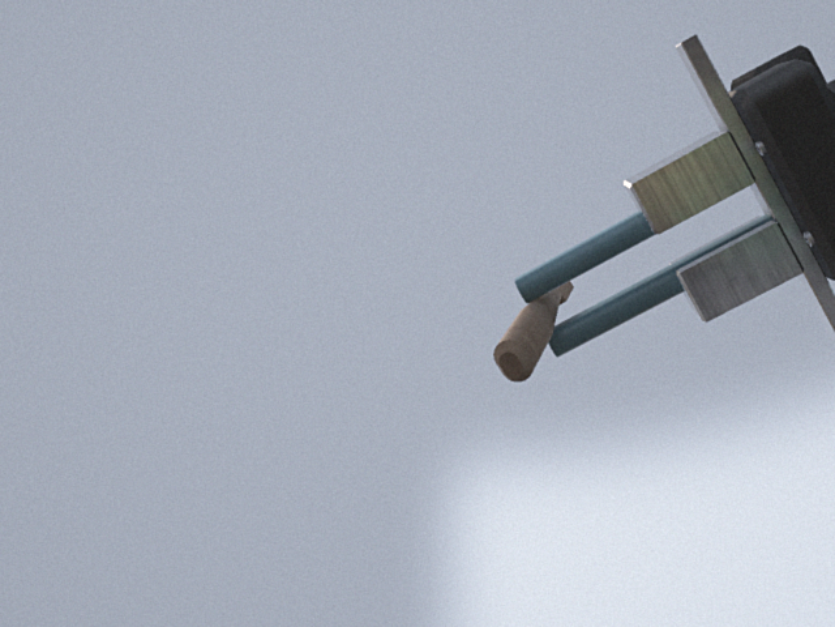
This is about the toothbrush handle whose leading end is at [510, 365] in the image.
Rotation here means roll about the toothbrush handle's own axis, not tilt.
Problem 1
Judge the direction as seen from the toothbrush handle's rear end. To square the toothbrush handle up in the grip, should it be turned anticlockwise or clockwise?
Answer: Anticlockwise
